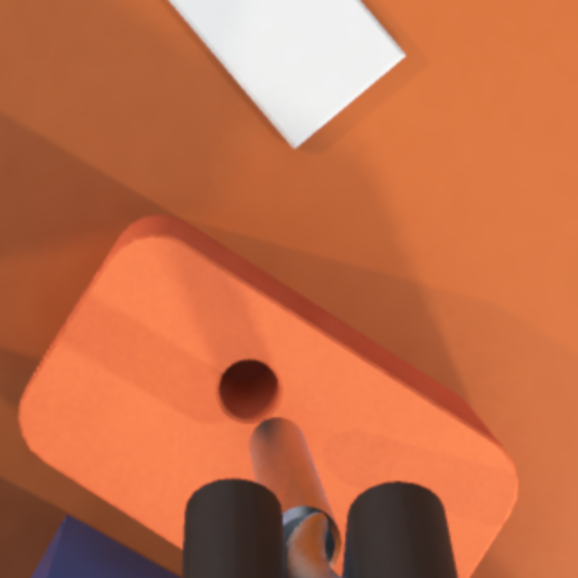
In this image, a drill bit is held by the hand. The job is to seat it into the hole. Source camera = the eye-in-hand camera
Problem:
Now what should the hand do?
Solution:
Move the drill bit 2.4 mm left and 6.3 mm to the near side. Then push it straight in.
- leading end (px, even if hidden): (276, 444)
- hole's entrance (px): (249, 390)
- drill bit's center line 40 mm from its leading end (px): (308, 557)
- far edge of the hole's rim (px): (254, 420)
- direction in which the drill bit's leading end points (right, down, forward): [-0.02, 0.02, 1.00]
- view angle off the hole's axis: 15°
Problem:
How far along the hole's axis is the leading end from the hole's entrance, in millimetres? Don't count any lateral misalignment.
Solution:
Hard to tell from nearly end-on: probably 0 to 14 mm. A side view would help.
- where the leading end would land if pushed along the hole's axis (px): (275, 434)
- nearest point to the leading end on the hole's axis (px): (250, 398)
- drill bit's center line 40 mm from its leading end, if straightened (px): (300, 569)
